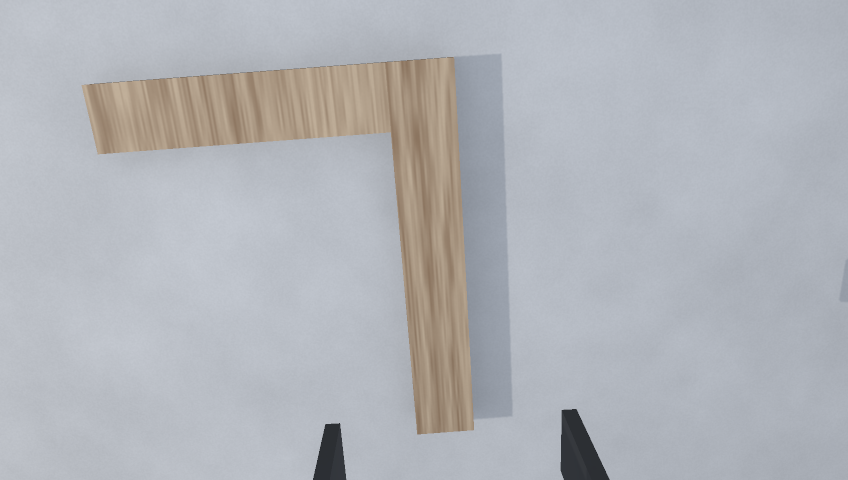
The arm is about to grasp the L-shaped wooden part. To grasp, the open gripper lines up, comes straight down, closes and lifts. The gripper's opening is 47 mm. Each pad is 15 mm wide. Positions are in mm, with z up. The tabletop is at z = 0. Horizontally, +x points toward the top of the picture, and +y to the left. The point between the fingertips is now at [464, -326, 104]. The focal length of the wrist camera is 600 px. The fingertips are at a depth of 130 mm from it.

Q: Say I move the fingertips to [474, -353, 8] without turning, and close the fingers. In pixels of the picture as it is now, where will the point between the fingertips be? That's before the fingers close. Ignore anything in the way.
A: [507, 256]

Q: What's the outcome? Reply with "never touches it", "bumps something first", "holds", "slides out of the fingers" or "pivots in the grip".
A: bumps something first

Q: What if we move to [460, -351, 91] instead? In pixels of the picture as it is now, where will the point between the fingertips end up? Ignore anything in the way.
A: [550, 423]

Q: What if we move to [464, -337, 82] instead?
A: [489, 390]

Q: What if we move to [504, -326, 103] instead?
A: [454, 268]

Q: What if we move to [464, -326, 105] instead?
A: [452, 448]

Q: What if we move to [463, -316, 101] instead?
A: [405, 441]
